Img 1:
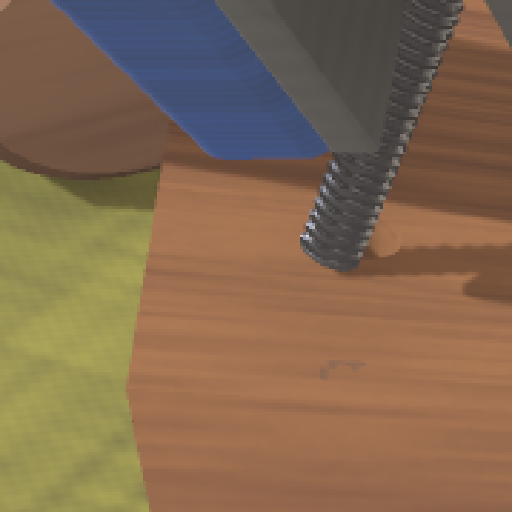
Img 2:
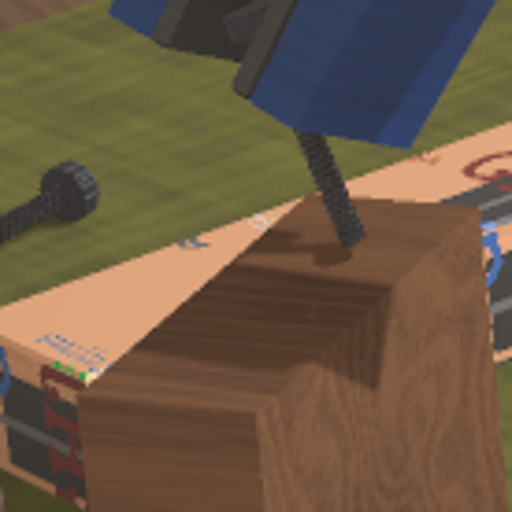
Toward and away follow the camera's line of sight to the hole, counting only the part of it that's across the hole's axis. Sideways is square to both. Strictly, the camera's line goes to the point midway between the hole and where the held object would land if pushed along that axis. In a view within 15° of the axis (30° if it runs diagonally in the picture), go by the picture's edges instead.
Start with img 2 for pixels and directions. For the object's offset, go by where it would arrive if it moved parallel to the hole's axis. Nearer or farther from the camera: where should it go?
nearer

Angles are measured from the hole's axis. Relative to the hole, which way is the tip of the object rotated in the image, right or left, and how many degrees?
Right, 16 degrees

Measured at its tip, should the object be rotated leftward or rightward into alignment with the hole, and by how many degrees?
Leftward, 16°

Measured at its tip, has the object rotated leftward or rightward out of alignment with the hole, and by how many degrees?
Rightward, 16°

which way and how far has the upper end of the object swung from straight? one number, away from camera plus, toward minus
+12°

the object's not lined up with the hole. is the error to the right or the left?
to the right

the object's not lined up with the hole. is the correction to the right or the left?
to the left

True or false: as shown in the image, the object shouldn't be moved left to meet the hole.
False
